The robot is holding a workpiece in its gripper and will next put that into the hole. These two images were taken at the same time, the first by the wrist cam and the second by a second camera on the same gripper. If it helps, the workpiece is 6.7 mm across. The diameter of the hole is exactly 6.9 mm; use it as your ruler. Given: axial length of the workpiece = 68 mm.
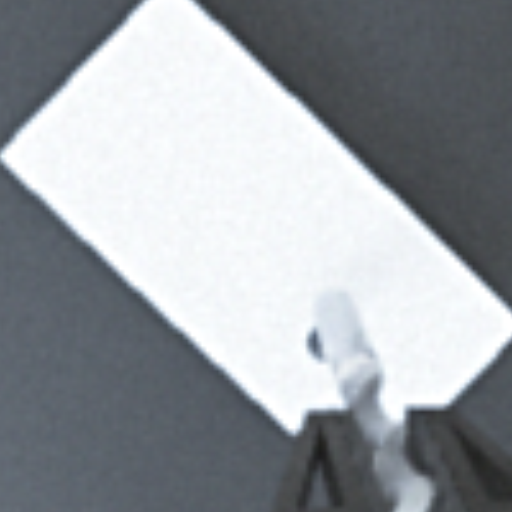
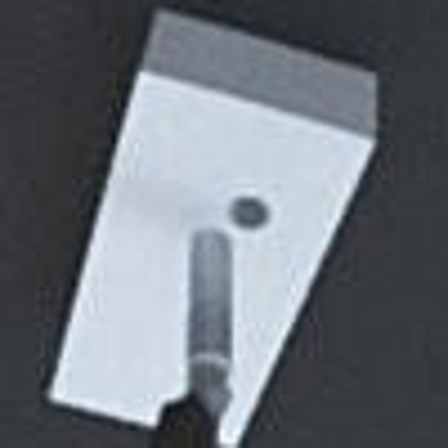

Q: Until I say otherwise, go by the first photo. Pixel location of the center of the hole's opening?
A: (327, 342)

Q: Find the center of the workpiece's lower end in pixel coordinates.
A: (333, 308)

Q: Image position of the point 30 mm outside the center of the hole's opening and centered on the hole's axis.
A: (354, 391)

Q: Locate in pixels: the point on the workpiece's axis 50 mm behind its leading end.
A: (385, 442)

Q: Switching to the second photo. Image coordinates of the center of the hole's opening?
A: (248, 213)

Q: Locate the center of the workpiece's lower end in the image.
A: (210, 243)

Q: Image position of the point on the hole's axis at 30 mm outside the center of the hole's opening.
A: (228, 346)

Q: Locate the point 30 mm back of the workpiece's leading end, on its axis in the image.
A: (209, 371)

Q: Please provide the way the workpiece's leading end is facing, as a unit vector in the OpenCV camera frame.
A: [0.03, -0.76, 0.65]

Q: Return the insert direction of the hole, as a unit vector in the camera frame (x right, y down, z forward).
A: [0.13, -0.80, 0.59]

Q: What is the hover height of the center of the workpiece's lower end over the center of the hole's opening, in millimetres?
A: 5 mm

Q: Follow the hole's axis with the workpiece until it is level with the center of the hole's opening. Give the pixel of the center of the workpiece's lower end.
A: (214, 224)

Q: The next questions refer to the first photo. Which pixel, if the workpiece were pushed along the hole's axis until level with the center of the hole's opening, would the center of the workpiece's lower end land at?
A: (329, 302)

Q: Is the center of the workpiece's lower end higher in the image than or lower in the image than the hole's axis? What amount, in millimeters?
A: higher, 6 mm

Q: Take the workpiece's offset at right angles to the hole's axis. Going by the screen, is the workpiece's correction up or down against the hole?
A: The correction is down on the screen.

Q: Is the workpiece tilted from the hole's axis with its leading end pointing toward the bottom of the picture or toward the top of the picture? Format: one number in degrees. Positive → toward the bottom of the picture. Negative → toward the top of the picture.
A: -7.1

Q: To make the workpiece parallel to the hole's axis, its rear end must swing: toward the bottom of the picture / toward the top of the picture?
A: up
